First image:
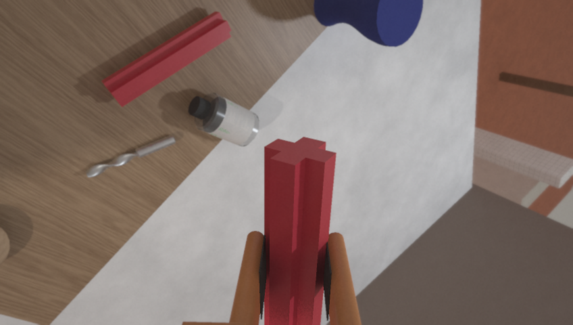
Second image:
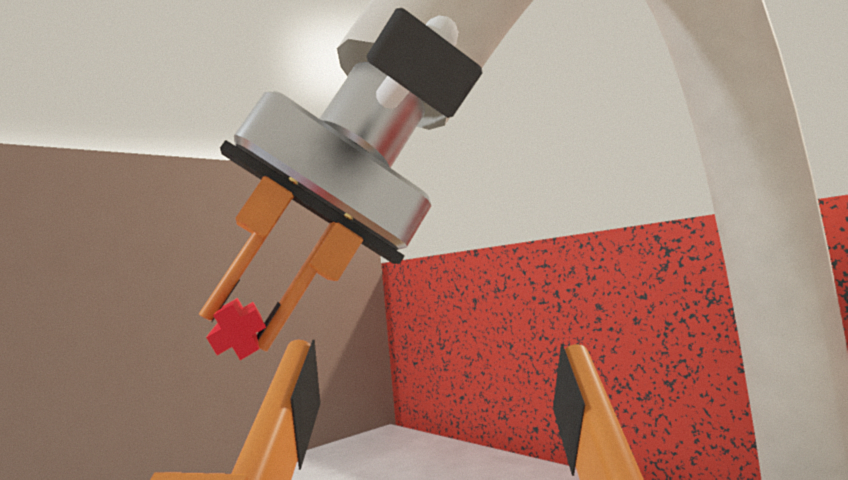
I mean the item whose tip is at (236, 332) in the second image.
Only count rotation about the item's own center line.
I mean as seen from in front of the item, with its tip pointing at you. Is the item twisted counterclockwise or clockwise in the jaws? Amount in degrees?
Clockwise, 29°

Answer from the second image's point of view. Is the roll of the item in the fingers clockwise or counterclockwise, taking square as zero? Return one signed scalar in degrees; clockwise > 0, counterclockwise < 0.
29
